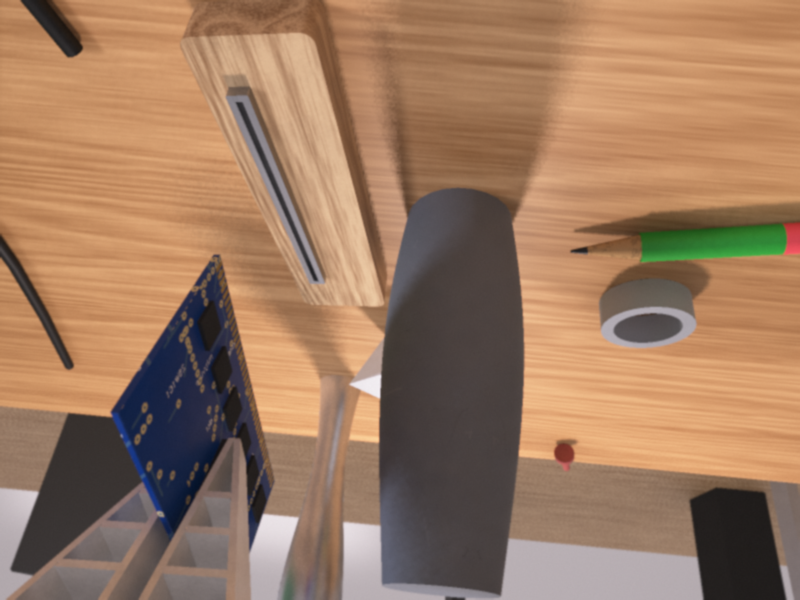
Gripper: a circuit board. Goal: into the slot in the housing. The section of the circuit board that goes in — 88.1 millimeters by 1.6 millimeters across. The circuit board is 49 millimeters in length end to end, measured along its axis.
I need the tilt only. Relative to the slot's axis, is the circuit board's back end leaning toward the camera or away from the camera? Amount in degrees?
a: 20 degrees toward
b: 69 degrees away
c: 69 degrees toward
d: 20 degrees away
a

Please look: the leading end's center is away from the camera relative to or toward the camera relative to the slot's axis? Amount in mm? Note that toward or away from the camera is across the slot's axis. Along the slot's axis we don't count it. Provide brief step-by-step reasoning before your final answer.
Leading end at (249, 385), slot at (285, 209)
Gap along the axis ≈ 59.3 mm
Pushed straight in, it lands at (287, 215)
Its miss has a component of 5.3 px away from the camera
Scale that way ≈ 1.81 px/mm
Offset = 5.3 / 1.81 = 2.9 mm
Answer: away, 2.9 mm

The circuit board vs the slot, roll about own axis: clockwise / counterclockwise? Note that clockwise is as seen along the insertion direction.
clockwise

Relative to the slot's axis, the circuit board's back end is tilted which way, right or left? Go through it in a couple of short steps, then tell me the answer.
Leading end at (249, 385)
10 mm back along its center line: (237, 412)
If it were straight, that would be at (241, 419)
The difference has a component of 5.9 px left
At about 3.82 px/mm, that's 5.9 / 3.82 = 1.5 mm
Its back end leans asin(1.5 / 10) = 9° that way, so its leading end points right
Answer: left

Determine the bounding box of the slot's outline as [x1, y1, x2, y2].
[237, 107, 317, 278]

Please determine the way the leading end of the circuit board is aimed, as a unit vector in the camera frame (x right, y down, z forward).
[0.13, -0.62, 0.77]
